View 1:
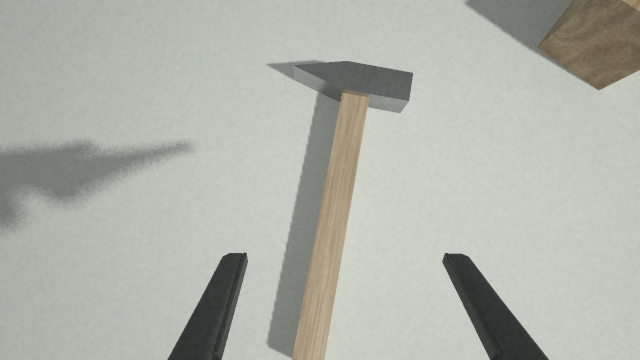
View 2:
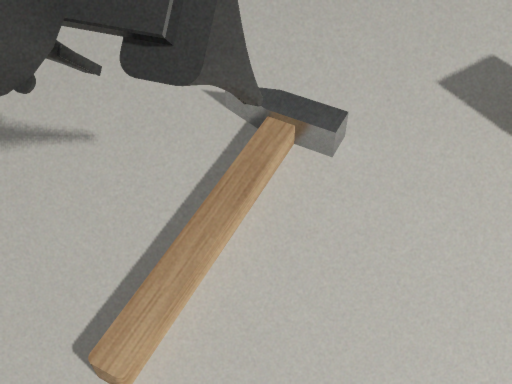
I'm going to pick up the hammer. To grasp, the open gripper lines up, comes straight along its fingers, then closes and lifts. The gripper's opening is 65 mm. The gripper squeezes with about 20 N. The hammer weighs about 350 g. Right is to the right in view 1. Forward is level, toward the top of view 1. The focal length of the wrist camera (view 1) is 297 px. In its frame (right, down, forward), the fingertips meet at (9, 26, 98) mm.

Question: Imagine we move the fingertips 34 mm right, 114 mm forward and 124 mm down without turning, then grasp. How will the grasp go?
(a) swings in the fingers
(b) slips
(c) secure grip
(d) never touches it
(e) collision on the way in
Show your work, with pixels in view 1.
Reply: Open fingertips: (330, 98) and (410, 98)
Their height above the table: 7 mm
Way in: clear.
The fingers overlap it by 16 mm from their tips.
Width at the pads: 53 mm
Once gripped, the pads press on it about 15° from head-on.
Weight: about 350 g
Center of mass: (357, 102)
The pads can hold that.
Answer: c

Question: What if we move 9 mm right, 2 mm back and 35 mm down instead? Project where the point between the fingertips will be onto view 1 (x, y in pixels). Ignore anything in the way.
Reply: (358, 255)

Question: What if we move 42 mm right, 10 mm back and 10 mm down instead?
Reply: (460, 284)

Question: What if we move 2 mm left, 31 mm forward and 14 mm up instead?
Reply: (341, 155)

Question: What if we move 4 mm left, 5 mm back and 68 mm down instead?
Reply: (326, 255)
